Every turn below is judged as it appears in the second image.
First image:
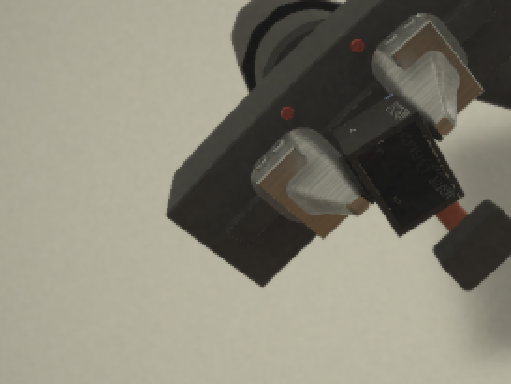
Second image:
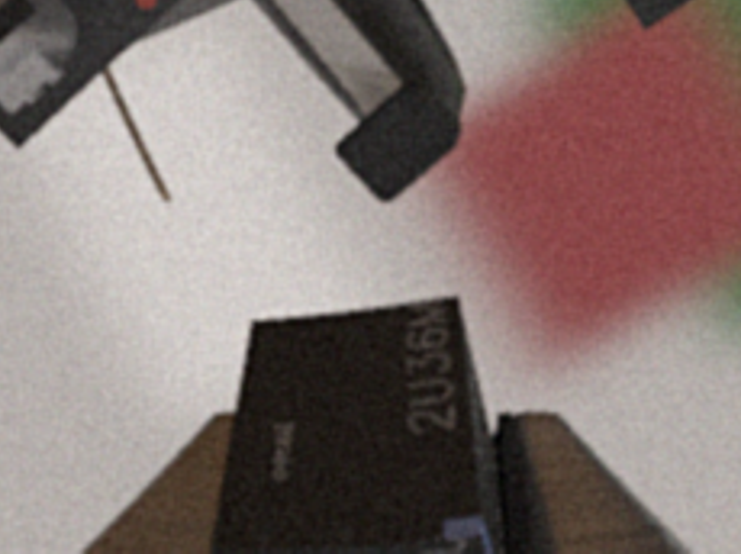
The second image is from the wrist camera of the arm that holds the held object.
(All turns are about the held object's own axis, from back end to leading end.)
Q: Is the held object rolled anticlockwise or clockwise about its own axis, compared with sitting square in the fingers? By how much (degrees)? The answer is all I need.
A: anticlockwise, 11.3°
